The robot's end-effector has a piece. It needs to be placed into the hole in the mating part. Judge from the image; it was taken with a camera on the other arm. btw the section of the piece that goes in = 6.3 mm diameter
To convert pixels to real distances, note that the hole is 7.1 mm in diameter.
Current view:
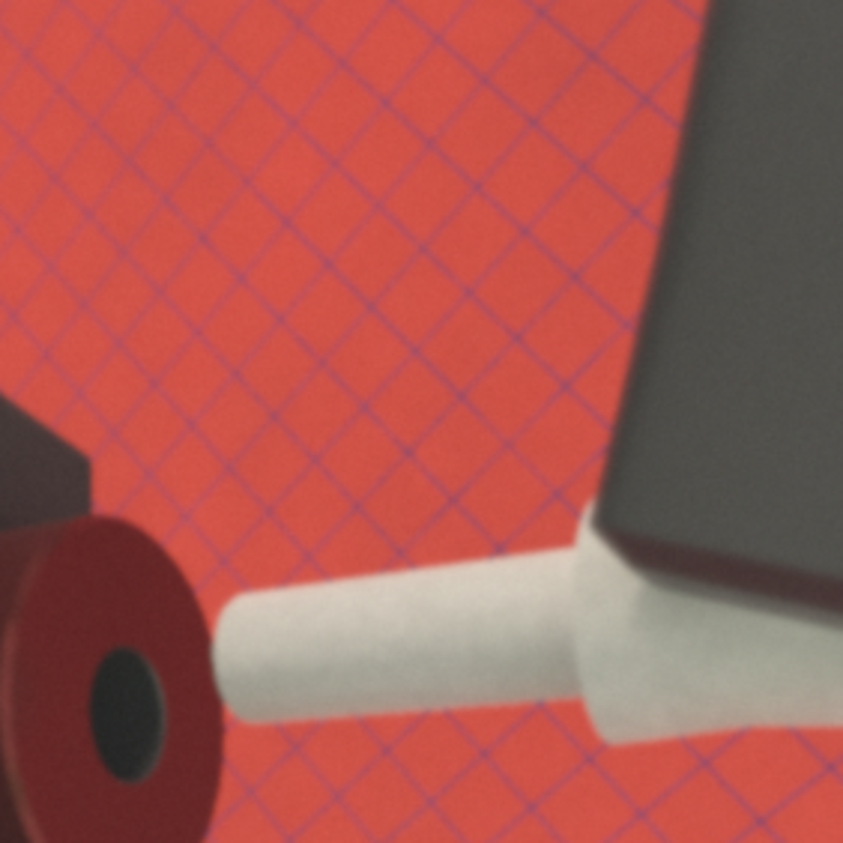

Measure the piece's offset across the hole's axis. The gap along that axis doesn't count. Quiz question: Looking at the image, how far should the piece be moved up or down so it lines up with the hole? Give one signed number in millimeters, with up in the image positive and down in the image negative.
-2.2 mm
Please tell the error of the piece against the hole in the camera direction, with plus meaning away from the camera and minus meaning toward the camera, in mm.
-1.5 mm
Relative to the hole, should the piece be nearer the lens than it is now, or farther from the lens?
Farther
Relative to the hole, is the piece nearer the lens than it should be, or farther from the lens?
Nearer
